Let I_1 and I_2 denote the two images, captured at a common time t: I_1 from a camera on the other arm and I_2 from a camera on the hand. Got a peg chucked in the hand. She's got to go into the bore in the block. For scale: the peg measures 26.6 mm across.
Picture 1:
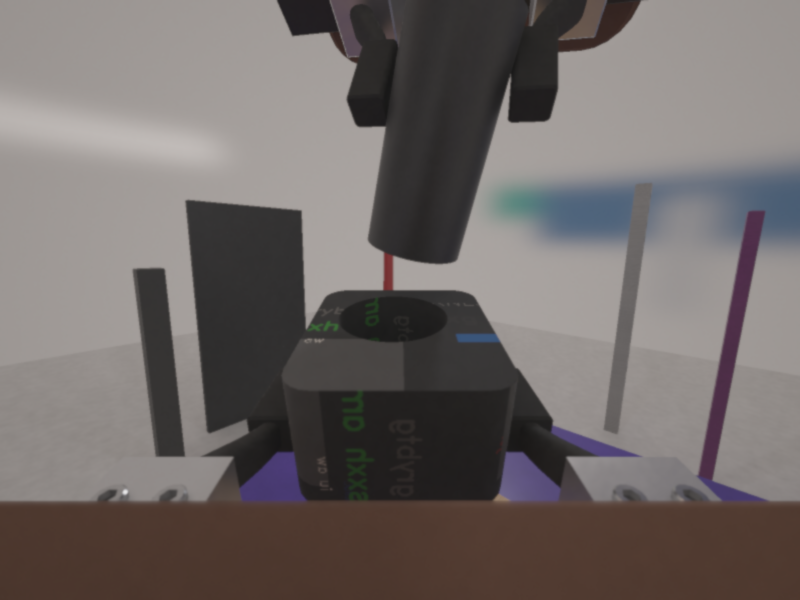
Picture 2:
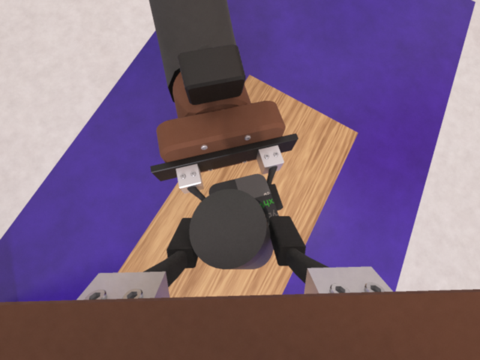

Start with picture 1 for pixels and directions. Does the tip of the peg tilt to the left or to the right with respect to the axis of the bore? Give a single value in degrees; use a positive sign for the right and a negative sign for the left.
-11

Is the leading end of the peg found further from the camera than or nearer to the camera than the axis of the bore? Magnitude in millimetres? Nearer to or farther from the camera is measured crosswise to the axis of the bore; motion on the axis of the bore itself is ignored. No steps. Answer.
19.1 mm further

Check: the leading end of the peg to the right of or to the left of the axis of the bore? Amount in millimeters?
5.3 mm right

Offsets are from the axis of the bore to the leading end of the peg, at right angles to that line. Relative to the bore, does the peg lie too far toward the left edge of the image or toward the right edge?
It lies too far toward the right edge.

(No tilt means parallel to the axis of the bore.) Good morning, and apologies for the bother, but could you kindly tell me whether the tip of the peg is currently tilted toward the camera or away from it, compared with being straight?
Away
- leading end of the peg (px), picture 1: (413, 246)
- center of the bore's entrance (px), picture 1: (393, 316)
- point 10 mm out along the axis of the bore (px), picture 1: (392, 278)
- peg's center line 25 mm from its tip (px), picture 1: (433, 154)
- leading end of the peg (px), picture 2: (250, 244)
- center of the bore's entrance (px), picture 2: (249, 216)
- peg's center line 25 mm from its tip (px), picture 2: (243, 238)
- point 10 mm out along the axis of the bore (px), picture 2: (250, 212)
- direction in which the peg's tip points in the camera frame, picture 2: [0.19, 0.40, 0.89]
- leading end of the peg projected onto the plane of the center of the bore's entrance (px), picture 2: (249, 246)
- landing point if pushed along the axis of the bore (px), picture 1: (412, 290)
